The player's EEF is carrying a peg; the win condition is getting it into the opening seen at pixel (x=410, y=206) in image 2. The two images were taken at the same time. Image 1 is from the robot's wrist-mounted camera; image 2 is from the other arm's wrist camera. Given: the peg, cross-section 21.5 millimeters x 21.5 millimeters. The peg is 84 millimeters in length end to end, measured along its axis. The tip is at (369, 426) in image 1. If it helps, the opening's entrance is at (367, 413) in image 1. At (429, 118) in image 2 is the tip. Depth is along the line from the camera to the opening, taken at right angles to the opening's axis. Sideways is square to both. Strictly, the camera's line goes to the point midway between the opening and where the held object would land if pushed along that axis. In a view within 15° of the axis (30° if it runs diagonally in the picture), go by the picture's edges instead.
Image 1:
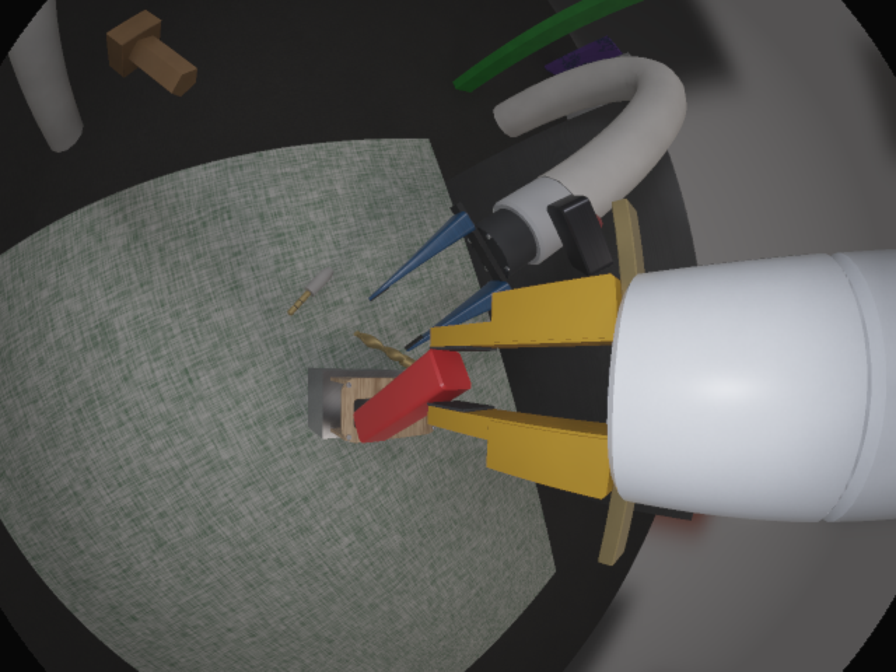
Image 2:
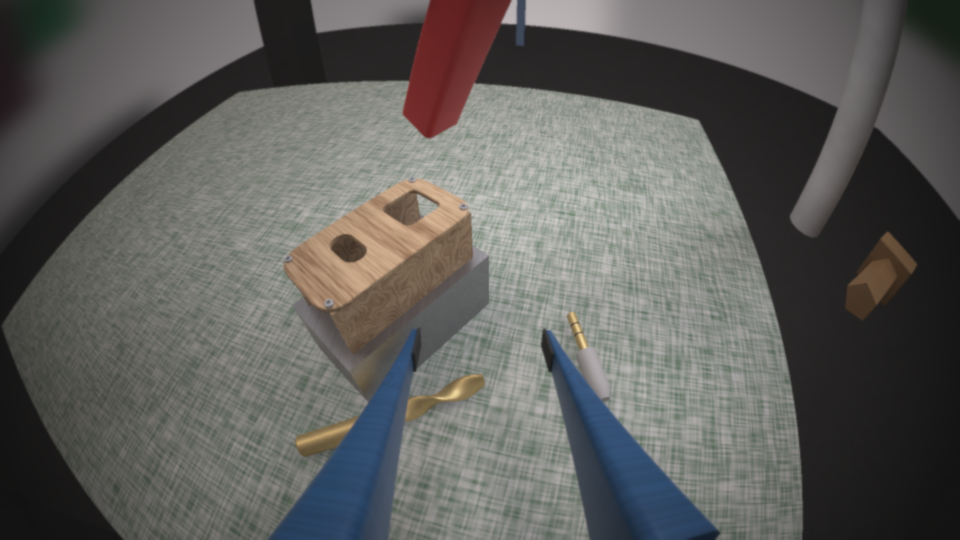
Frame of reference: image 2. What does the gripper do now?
Tilt the peg's tail end 14 degrees left and 27 degrees away from the camera, pivoting on its tip. Shift the peg 15.6 mm left and 12.7 mm towards the camera. Then guide it straight in.
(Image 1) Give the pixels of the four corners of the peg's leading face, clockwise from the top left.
(353, 413), (378, 412), (385, 439), (360, 441)
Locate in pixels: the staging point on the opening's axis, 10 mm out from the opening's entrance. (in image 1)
(373, 415)
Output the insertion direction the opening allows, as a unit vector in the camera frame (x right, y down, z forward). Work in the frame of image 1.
[-0.64, 0.04, 0.77]
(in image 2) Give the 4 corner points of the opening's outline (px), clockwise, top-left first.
(379, 208), (412, 187), (442, 204), (407, 226)
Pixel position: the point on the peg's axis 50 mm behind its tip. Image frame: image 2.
(455, 41)
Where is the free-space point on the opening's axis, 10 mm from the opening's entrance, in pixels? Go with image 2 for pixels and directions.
(407, 190)
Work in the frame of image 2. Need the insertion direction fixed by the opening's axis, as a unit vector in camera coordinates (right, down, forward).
[0.02, 0.68, 0.74]
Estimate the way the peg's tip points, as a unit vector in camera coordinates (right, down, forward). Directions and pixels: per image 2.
[-0.30, 0.30, 0.90]
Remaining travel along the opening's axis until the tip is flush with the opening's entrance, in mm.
43.2 mm
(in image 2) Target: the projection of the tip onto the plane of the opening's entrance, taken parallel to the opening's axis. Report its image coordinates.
(437, 188)
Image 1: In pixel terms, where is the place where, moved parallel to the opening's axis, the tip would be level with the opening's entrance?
(344, 415)
